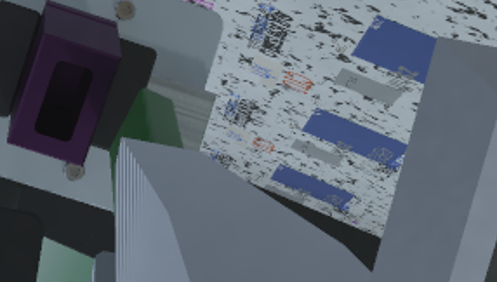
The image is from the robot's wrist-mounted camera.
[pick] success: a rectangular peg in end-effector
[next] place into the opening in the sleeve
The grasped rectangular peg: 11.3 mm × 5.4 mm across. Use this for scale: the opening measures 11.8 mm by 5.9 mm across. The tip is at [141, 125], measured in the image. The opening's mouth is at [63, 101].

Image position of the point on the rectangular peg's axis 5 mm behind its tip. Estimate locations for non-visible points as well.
[142, 136]
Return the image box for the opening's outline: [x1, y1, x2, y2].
[32, 58, 95, 143]
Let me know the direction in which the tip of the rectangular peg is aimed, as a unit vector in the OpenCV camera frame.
[0.01, -0.26, 0.97]
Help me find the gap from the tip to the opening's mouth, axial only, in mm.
3.1 mm
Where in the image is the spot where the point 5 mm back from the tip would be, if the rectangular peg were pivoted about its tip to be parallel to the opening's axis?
[142, 136]
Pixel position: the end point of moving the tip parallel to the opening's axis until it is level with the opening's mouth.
[140, 119]
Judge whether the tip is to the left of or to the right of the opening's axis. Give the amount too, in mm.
Right, 11.1 mm
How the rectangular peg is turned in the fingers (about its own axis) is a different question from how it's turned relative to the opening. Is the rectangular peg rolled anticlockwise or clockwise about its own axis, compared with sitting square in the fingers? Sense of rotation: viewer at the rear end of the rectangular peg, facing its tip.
Clockwise
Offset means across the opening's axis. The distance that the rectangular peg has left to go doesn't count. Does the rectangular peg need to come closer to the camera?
Yes.
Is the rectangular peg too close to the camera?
No.
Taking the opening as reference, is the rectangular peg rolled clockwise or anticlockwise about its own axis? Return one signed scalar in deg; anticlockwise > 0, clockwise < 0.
-7
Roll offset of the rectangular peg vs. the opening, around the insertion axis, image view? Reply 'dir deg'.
cw 7
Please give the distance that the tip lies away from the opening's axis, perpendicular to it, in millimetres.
11.7 mm
